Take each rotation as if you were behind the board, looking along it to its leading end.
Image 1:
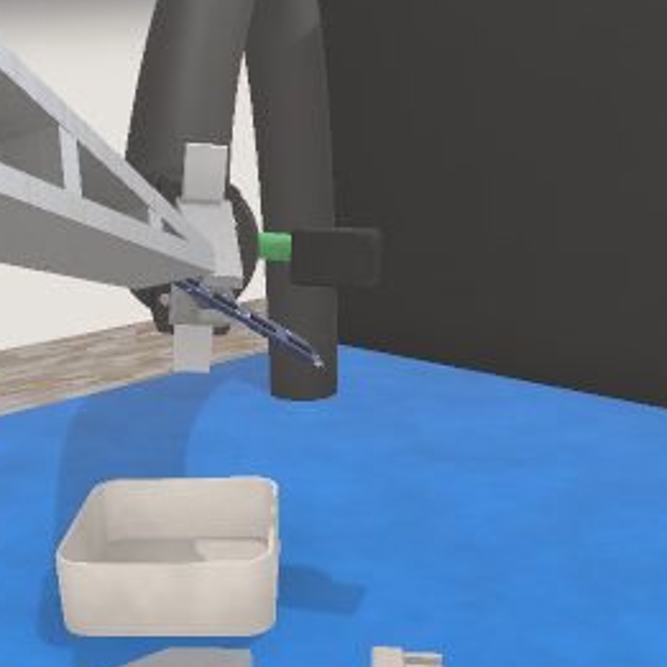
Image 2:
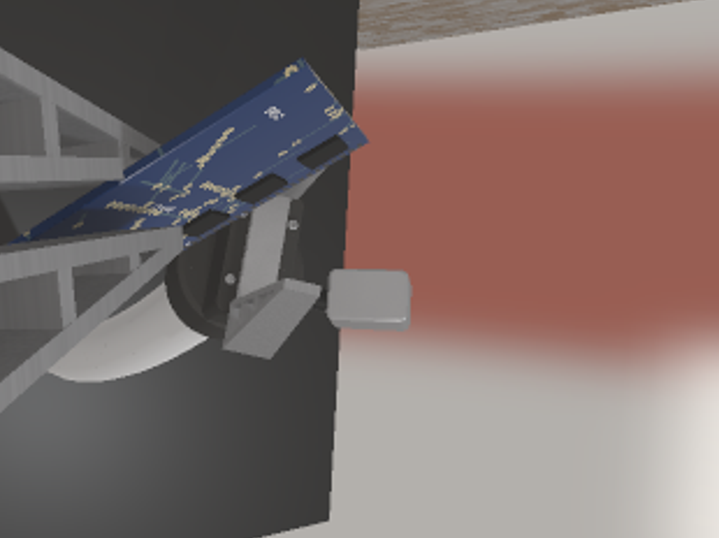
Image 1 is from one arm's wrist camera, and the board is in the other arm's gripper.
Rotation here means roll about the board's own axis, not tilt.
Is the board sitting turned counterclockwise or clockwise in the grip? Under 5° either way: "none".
counterclockwise
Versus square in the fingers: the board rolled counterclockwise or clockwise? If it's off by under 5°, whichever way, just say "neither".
counterclockwise
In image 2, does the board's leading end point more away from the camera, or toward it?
away
